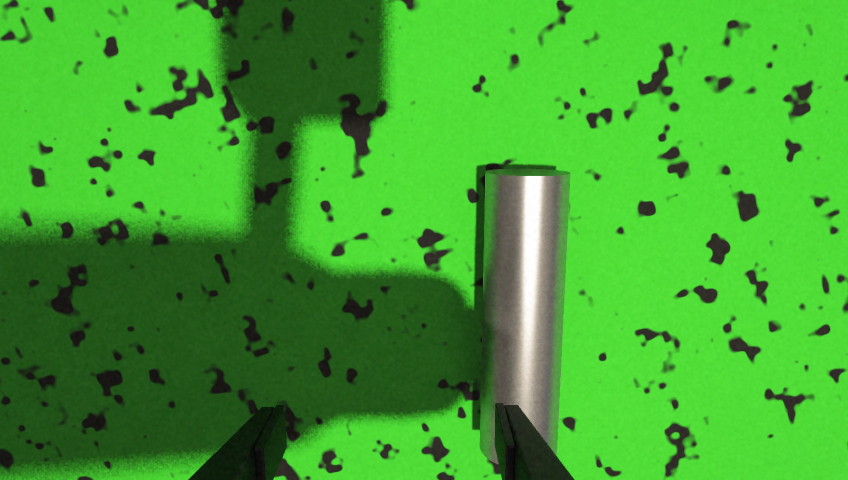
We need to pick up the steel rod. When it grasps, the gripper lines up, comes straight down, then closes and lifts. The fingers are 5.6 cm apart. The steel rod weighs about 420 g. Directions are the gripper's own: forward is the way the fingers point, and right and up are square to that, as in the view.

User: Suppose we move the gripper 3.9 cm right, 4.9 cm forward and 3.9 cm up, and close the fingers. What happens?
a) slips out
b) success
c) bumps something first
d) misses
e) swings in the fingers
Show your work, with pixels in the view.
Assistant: Open fingertips: (429, 244) and (597, 242)
Their height above the table: 0.8 cm
Way in: clear.
The fingers overlap it by 1.9 cm from their tips.
Width at the pads: 2.6 cm
Once gripped, the pads press on it head-on.
Weight: about 420 g
Center of mass: (522, 316), 2.4 cm horizontally from the middle of where it's gripped
The pads can hold that.
Answer: b
